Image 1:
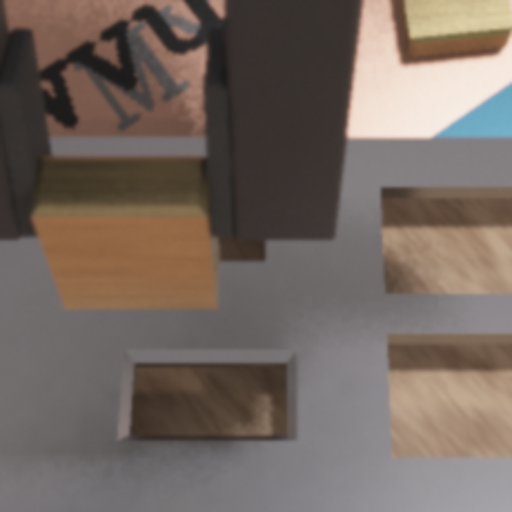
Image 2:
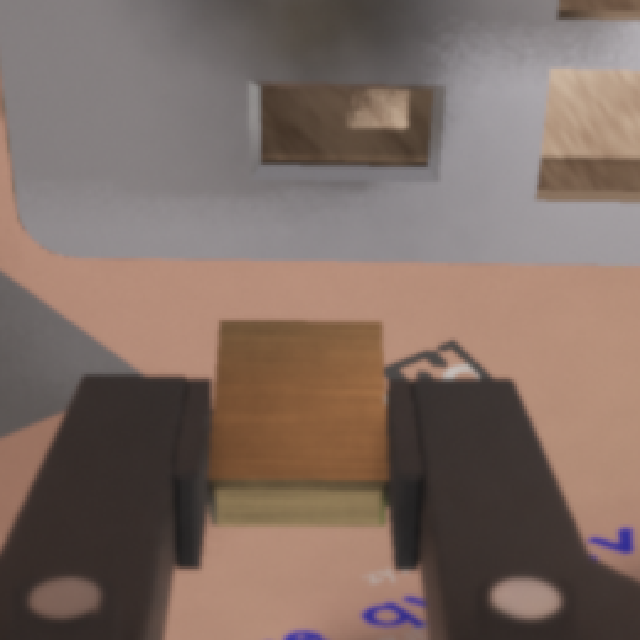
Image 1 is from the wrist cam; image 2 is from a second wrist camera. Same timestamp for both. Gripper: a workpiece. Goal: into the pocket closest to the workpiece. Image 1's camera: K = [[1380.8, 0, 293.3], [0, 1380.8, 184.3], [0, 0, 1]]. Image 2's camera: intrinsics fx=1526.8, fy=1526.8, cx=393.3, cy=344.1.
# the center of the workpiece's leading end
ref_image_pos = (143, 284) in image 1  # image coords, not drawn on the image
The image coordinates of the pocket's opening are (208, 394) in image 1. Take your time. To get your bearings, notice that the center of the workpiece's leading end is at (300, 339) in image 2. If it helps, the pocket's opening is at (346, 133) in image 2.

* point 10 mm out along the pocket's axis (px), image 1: (204, 356)
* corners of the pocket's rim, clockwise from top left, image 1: (133, 358), (287, 358), (286, 431), (127, 431)
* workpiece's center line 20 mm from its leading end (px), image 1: (122, 192)
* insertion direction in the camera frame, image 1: [0.00, 0.58, 0.81]
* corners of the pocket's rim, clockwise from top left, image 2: (259, 91), (434, 95), (428, 173), (260, 170)
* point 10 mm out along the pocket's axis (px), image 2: (347, 177)
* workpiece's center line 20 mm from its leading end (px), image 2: (298, 492)
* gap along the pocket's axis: 34 mm
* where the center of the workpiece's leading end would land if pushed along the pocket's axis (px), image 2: (302, 166)
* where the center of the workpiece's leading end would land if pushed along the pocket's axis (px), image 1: (167, 426)
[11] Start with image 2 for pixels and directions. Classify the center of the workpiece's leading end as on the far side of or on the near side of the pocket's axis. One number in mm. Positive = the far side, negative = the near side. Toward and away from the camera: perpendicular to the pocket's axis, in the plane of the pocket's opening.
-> +4
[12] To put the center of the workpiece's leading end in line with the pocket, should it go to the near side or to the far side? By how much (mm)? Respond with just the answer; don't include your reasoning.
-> near side, 4 mm
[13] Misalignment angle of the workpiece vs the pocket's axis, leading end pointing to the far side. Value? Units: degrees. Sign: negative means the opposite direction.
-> -6
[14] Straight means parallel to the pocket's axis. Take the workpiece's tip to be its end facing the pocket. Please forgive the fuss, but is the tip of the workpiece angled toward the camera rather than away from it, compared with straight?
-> Yes
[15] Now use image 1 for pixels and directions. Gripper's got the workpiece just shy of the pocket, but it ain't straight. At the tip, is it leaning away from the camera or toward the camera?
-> Away
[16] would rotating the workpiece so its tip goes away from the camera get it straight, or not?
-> no
